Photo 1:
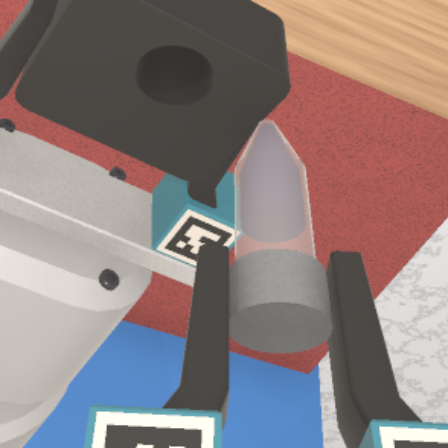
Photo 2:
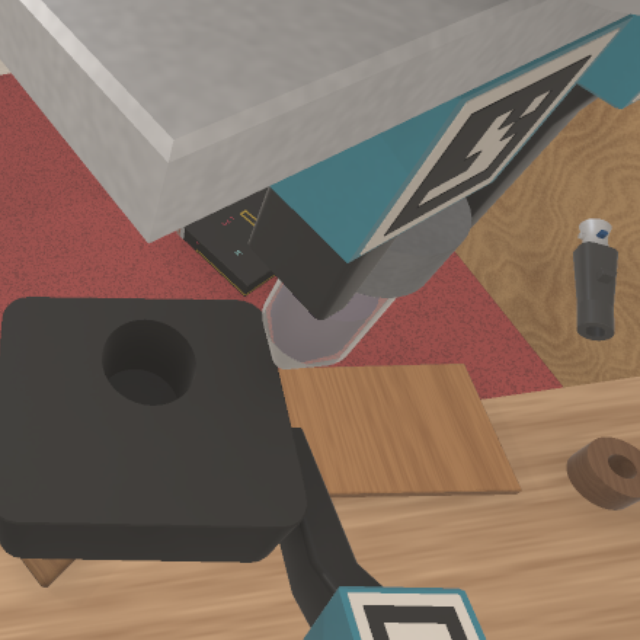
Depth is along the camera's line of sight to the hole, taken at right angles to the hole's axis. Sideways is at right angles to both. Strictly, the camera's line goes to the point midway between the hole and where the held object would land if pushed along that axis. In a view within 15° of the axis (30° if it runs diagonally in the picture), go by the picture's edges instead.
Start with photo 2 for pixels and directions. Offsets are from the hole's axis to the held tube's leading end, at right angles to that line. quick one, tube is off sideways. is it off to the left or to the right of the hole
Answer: to the right
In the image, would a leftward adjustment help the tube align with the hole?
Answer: Yes
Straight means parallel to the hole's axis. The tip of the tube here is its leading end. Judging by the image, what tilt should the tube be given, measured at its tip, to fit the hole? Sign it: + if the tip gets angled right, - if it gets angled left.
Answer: 2.6°
